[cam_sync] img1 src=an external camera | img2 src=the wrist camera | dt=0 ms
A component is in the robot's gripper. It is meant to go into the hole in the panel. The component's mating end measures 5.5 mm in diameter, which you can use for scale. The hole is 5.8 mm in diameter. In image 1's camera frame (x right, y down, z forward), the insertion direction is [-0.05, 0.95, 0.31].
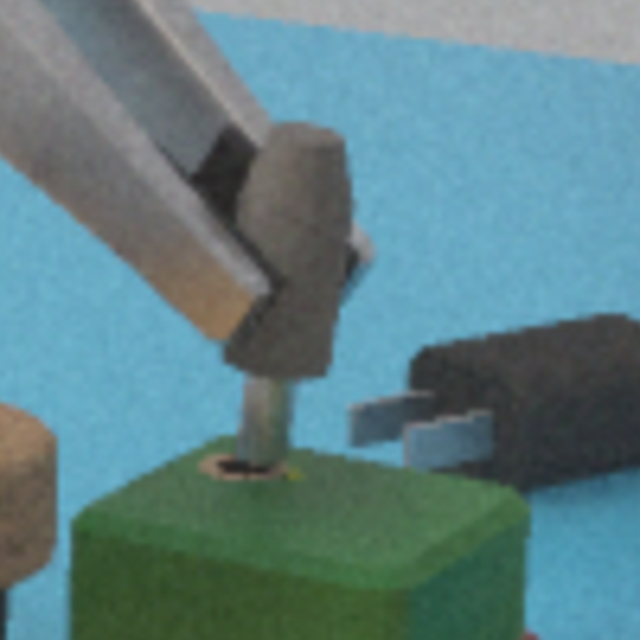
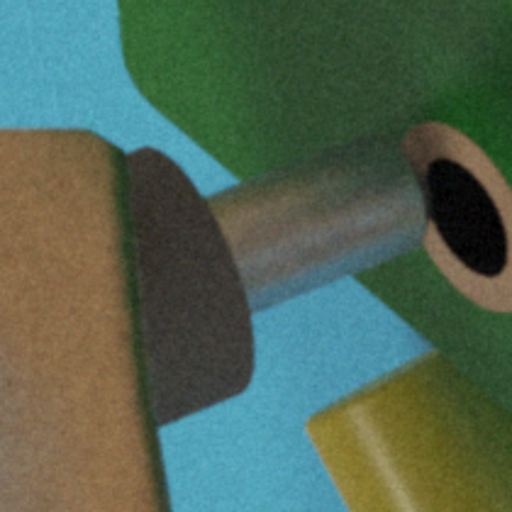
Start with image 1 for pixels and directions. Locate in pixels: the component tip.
(260, 461)
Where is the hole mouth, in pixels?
(243, 467)
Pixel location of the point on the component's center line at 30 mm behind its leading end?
(300, 182)
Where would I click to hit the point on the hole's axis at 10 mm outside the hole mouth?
(246, 373)
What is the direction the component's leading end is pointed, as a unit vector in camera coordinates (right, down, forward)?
[-0.15, 0.92, 0.36]
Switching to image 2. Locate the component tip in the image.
(408, 183)
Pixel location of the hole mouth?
(466, 217)
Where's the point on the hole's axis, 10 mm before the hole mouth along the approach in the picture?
(283, 316)
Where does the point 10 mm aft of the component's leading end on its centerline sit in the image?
(208, 263)
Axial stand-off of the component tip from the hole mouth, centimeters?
0.1 cm
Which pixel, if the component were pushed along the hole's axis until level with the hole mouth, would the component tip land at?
(430, 171)
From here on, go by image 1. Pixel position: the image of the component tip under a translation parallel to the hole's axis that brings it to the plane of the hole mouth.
(259, 473)
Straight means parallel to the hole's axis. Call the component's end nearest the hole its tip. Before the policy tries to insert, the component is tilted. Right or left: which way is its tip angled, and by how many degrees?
Left, 6 degrees
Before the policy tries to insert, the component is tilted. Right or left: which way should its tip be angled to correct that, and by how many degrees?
Right, 6 degrees
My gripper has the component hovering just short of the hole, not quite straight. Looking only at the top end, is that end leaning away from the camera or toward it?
Toward the camera.
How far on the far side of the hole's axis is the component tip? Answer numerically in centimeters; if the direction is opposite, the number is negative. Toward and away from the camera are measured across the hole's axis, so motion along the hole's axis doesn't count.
-0.2
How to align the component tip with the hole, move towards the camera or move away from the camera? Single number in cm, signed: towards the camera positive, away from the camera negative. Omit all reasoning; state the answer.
-0.2
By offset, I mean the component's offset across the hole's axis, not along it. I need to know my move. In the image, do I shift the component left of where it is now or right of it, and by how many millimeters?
Left of it, 2 mm
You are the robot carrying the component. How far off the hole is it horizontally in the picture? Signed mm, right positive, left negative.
+2 mm
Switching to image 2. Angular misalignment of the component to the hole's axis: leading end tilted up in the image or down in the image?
down
